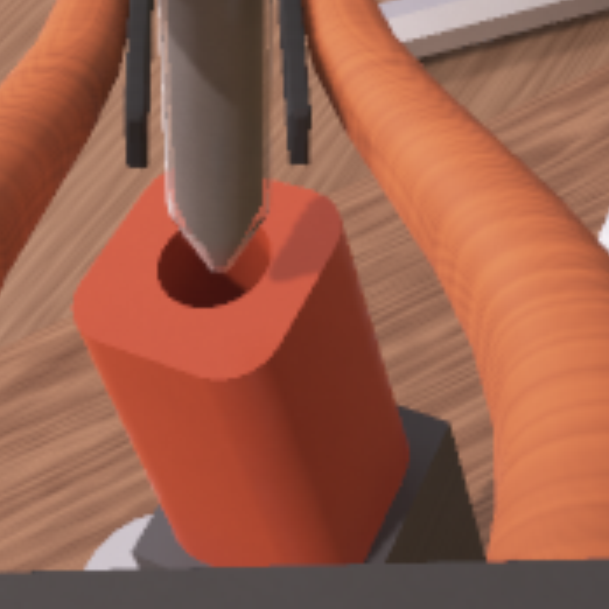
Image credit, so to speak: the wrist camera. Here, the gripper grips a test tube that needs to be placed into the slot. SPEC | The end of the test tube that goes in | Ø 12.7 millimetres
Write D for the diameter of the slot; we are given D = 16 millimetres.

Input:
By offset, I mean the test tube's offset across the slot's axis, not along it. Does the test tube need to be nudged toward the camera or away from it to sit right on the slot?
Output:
Away from it
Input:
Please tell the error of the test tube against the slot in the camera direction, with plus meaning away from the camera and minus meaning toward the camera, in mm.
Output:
-10 mm
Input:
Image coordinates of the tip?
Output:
(220, 262)
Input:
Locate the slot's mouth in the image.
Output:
(213, 259)
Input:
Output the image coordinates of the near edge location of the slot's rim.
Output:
(230, 302)
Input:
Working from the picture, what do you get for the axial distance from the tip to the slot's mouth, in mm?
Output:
10 mm
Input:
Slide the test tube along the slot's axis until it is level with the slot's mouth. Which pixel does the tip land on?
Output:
(238, 313)
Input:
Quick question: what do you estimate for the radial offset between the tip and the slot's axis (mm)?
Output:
10 mm
